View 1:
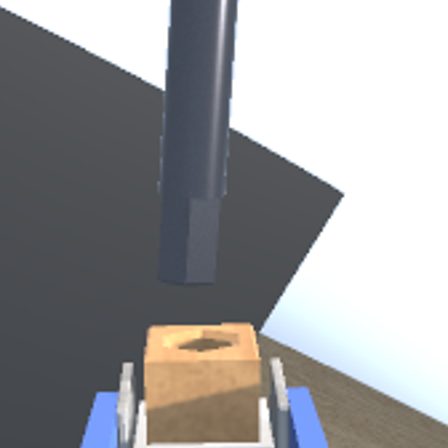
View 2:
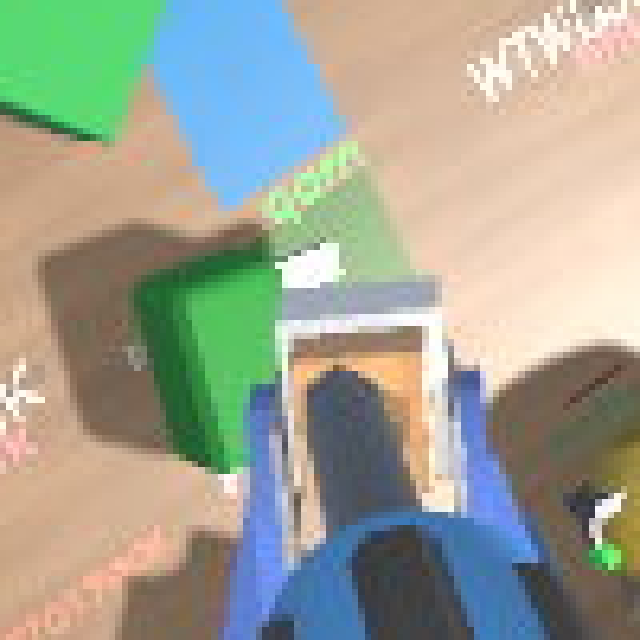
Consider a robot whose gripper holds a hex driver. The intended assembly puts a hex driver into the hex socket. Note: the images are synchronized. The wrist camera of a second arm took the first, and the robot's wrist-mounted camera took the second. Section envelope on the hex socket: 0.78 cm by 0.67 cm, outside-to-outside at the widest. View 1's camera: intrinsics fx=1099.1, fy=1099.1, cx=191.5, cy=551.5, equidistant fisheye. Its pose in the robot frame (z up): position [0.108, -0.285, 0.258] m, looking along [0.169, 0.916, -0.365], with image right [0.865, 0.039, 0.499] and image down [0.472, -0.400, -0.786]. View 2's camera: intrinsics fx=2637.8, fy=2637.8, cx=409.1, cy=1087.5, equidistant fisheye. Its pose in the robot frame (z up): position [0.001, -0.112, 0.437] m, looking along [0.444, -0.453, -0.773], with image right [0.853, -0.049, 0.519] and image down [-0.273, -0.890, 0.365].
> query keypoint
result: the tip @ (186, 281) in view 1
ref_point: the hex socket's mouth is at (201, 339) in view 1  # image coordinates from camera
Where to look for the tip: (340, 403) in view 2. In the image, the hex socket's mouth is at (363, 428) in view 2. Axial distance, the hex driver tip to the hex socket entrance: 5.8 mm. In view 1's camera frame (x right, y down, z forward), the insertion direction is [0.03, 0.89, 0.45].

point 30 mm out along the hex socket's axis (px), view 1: (194, 70)
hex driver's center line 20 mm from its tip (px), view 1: (197, 106)
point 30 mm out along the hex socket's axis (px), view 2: (357, 530)
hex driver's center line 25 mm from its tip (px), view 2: (359, 469)
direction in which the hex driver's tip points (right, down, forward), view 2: [-0.09, -0.45, 0.89]
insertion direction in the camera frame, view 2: [0.00, -0.50, 0.87]
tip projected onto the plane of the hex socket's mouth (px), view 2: (342, 386)
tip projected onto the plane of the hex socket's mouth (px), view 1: (187, 330)
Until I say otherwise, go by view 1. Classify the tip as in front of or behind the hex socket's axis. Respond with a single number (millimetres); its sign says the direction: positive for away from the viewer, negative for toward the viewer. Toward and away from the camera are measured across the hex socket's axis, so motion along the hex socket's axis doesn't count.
4.1
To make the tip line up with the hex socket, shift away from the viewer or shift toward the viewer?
toward
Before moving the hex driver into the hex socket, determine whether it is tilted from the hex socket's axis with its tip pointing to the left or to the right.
left
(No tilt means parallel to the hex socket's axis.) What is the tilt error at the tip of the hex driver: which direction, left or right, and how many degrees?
Left, 5°
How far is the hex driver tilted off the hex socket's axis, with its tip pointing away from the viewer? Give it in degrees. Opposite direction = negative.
-3
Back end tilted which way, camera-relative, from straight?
Away from the camera.
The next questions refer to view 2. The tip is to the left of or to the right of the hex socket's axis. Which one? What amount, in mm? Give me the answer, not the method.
2.2 mm left
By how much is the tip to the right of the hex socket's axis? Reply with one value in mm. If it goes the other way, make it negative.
-2.2
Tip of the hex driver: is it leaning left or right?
Left.
